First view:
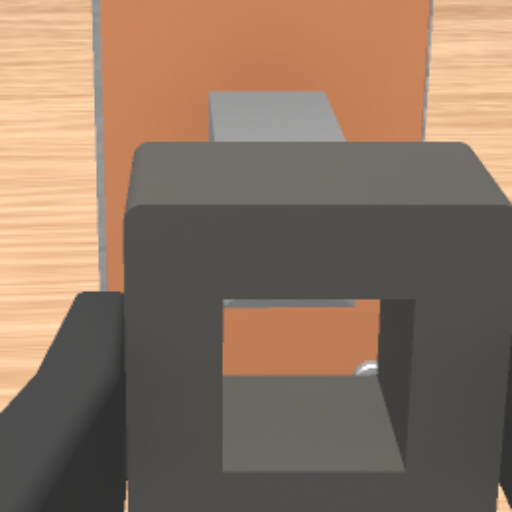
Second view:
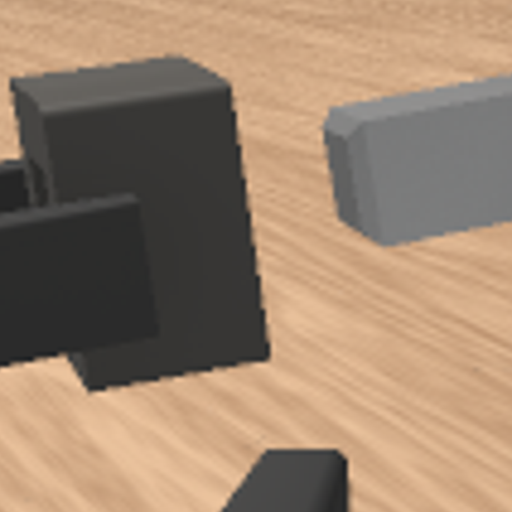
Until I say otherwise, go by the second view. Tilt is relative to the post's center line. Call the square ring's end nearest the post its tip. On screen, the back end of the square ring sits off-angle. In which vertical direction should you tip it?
Down
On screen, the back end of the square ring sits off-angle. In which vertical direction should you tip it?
Down
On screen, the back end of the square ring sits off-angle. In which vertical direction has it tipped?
Up
